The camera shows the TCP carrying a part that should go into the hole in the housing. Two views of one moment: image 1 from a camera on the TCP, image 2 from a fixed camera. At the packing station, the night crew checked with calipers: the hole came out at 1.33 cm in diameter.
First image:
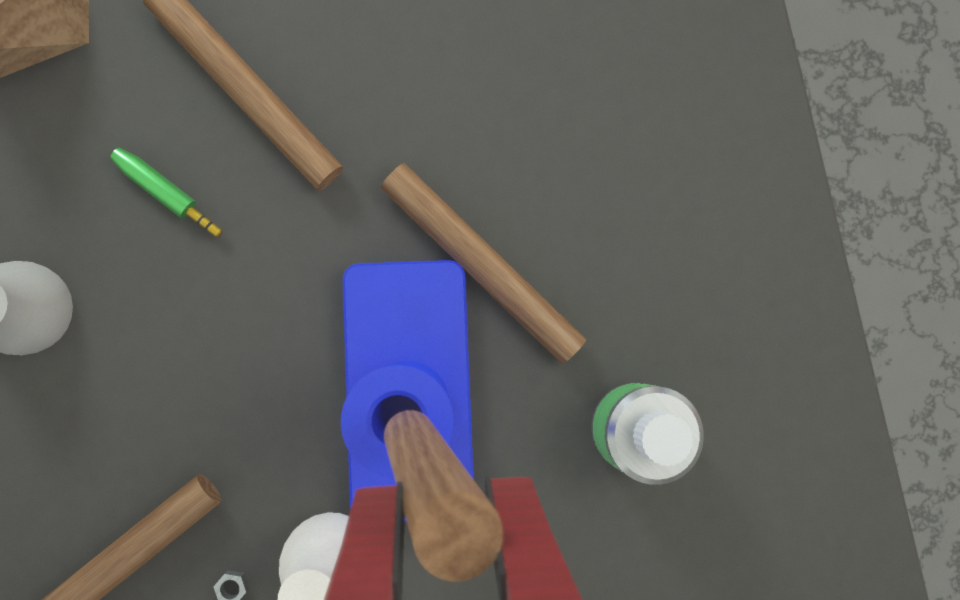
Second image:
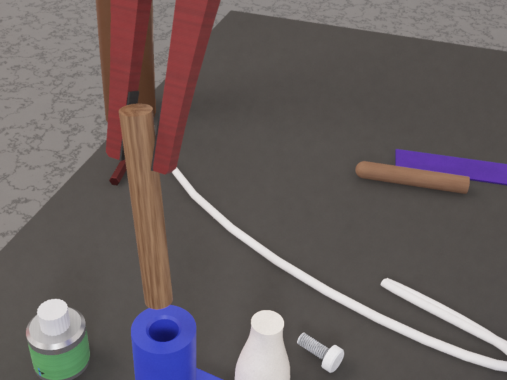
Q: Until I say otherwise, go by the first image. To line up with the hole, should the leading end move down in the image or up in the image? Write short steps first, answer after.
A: Leading end at [409, 435], hole at [397, 421]
Gap along the axis ≈ 13.8 mm
Pushed straight in, it lands at [411, 430]
Its miss has a component of 8.6 px down in the image
Scale that way ≈ 3.97 px/mm
Offset = 8.6 / 3.97 = 2.2 mm
Answer: up
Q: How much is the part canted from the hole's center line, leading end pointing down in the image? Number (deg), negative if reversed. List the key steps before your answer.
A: Leading end at [409, 435]
50 mm back along its center line: [430, 478]
If it were straight, that would be at [400, 465]
The difference has a component of 13.6 px down in the image
At about 5.66 px/mm, that's 13.6 / 5.66 = 2.4 mm
Its rear end leans asin(2.4 / 50) = 3° that way, so its leading end points up in the image
Answer: -3
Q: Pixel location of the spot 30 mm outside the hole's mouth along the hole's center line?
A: [391, 433]
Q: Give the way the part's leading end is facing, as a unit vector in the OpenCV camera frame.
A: [-0.16, 0.01, 0.99]
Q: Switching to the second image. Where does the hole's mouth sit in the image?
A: [163, 328]
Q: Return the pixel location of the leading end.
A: [158, 300]
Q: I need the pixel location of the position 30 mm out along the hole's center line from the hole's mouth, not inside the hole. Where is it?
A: [161, 278]
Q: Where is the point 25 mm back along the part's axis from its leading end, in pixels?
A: [153, 253]
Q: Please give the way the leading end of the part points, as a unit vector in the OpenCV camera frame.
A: [0.02, 0.86, 0.50]
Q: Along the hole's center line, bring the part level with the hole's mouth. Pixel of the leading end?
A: [160, 322]
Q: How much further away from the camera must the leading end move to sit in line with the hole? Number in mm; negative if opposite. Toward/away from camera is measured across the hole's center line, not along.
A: -3.9
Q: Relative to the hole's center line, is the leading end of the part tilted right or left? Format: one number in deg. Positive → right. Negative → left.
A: +3
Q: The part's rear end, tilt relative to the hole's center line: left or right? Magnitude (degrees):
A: 3° left
